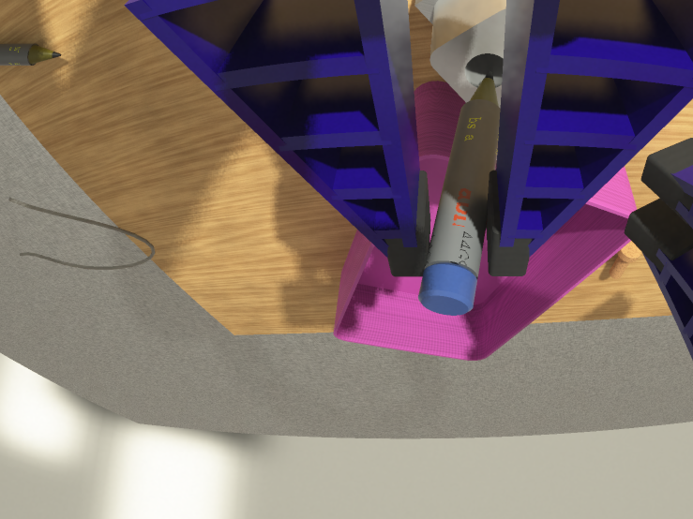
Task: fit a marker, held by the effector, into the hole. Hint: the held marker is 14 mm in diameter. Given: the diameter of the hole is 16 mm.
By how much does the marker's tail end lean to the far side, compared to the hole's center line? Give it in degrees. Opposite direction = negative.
+4
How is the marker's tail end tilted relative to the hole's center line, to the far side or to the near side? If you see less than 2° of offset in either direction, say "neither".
Far side
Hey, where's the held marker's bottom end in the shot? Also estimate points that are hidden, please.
[490, 72]
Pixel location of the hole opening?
[487, 71]
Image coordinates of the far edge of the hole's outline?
[488, 89]
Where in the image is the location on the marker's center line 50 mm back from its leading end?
[469, 179]
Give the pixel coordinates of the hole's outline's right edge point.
[509, 70]
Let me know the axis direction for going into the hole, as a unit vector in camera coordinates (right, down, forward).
[0.00, -0.88, 0.48]
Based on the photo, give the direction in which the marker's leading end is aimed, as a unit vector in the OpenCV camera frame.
[0.17, -0.90, 0.40]
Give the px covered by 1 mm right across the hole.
2.8
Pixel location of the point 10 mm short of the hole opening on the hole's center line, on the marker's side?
[488, 87]
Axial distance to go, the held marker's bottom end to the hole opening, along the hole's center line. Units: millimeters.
1.2 mm
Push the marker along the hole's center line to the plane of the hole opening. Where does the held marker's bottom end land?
[490, 70]
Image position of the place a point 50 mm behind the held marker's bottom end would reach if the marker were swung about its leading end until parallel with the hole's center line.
[498, 171]
